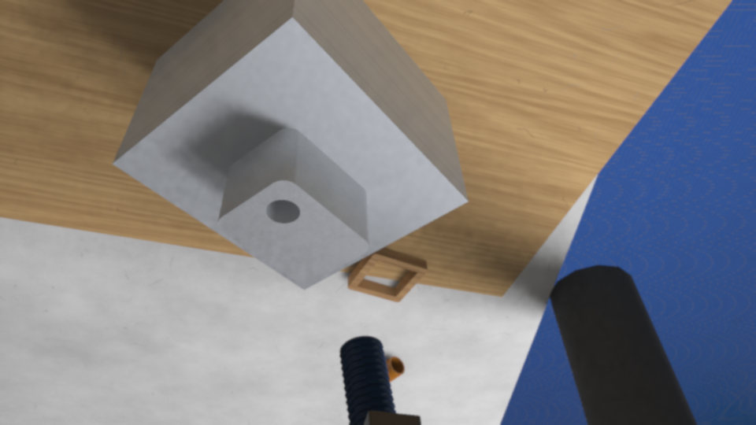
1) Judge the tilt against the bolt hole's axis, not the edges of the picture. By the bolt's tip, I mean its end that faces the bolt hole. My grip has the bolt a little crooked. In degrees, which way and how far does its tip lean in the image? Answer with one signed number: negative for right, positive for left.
7°
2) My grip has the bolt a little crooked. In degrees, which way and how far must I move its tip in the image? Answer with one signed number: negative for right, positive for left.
-7°
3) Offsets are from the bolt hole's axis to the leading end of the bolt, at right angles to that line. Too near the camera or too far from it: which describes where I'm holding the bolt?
Too near the camera.
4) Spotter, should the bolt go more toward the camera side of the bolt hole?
No
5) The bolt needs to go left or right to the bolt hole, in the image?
Left
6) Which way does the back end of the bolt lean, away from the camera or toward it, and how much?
Toward the camera, 3 degrees.
